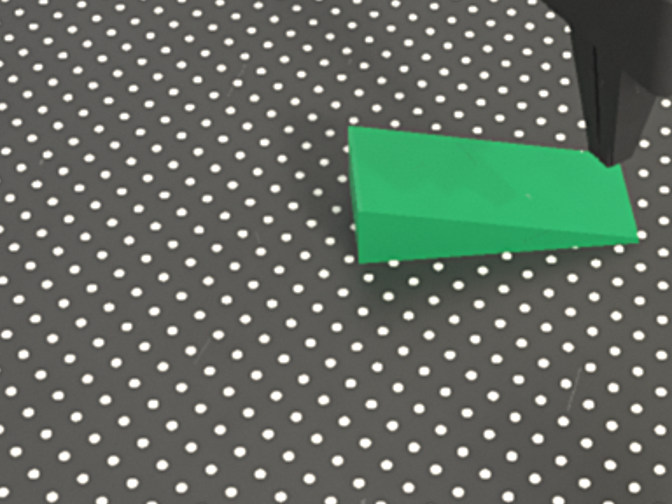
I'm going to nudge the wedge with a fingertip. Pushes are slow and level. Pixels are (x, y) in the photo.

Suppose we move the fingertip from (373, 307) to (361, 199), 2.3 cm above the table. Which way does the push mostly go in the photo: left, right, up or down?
up

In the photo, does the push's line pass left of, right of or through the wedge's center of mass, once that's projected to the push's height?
Left of it

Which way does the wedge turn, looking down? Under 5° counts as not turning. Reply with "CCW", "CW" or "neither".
CW
